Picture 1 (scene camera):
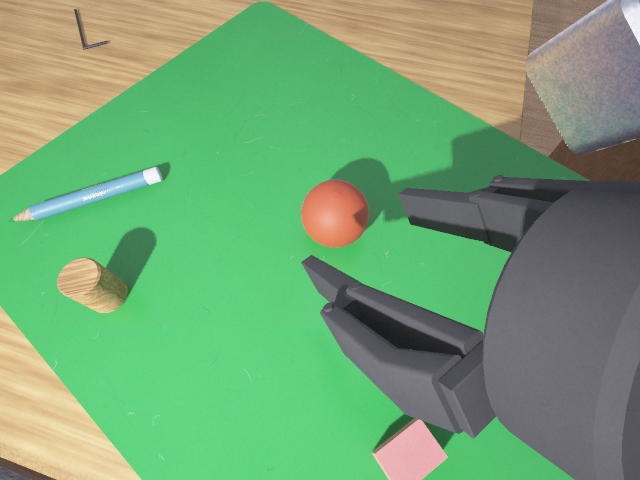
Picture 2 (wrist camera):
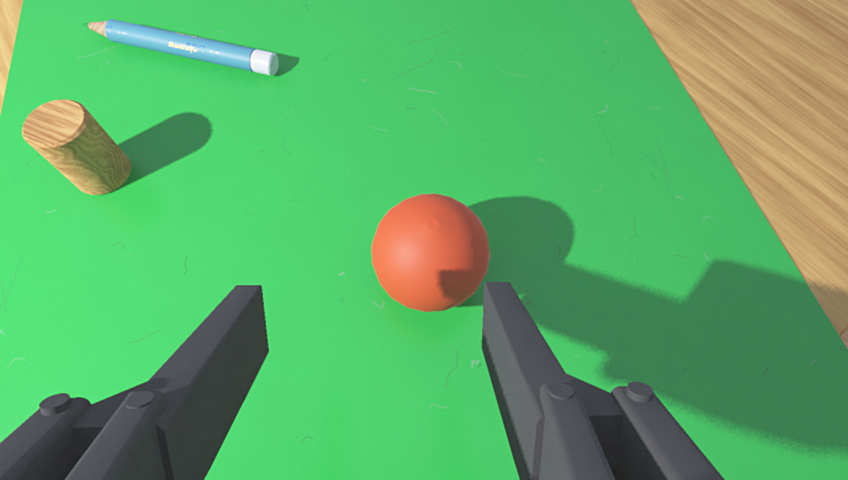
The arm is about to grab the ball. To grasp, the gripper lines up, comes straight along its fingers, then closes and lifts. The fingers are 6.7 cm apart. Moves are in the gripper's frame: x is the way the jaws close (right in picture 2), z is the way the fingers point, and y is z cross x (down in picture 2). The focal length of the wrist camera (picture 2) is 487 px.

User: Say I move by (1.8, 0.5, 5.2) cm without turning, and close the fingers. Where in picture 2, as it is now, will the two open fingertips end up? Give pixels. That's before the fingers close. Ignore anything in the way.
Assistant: (344, 272) and (505, 270)

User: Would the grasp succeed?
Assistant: No

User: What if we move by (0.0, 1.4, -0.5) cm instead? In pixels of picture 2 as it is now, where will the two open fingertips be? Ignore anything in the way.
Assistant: (265, 367) and (483, 363)

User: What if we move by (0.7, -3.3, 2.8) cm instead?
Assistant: (300, 193) and (495, 192)

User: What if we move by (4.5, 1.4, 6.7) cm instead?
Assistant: (409, 277) and (556, 276)
